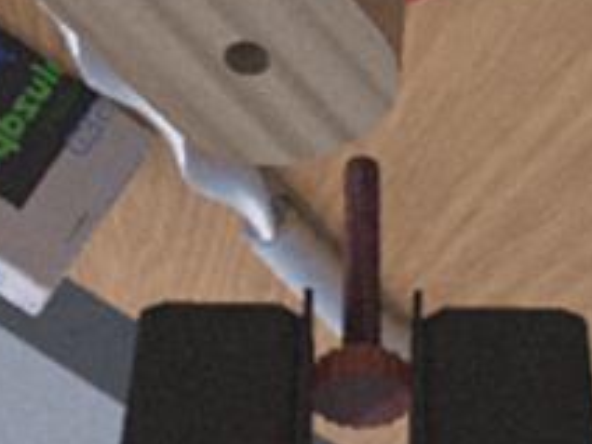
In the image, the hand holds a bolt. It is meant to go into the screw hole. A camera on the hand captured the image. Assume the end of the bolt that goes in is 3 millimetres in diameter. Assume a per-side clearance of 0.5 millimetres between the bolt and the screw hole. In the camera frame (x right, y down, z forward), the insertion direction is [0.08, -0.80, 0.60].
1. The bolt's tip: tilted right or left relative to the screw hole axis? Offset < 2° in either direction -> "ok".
Left
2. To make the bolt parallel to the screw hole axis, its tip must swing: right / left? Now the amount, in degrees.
Right, 4°
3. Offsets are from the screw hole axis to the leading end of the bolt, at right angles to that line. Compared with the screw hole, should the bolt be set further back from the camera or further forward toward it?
Further forward
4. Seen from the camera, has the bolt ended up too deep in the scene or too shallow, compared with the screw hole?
Too deep
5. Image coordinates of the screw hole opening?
(247, 58)
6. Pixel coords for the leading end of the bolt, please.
(362, 166)
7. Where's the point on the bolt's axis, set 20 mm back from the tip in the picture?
(361, 372)
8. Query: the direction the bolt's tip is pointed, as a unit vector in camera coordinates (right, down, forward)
[0.01, -0.78, 0.62]
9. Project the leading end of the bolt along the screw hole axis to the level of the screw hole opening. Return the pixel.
(370, 83)
